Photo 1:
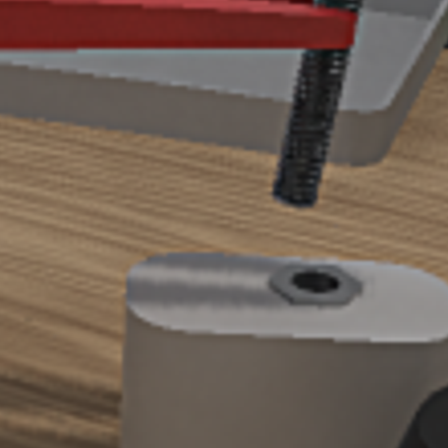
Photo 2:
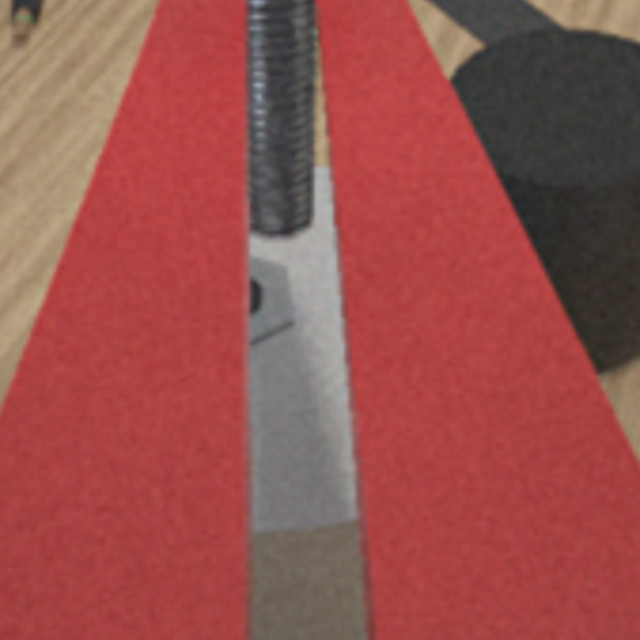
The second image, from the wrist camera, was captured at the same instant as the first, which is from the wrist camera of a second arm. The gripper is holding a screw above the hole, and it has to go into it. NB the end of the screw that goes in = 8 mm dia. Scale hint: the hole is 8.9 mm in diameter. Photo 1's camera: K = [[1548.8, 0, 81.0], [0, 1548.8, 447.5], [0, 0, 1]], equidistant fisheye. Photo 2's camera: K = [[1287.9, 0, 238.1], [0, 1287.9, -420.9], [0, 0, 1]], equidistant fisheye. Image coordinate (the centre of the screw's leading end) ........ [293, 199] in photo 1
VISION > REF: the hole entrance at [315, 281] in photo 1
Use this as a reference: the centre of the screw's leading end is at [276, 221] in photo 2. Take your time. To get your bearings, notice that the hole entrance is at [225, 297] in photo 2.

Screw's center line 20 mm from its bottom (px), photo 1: [318, 89]
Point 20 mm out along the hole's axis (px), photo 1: [325, 175]
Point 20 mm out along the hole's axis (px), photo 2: [215, 175]
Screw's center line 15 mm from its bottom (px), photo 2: [277, 103]
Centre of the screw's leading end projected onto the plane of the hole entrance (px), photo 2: [281, 328]
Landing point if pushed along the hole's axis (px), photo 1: [284, 294]
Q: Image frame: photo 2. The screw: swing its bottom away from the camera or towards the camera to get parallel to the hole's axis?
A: Away
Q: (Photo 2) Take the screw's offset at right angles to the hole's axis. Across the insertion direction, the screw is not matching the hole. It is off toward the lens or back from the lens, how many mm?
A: Toward the lens, 5.6 mm.
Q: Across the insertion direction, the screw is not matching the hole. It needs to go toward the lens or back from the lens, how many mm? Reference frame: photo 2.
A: Back from the lens, 5.6 mm.
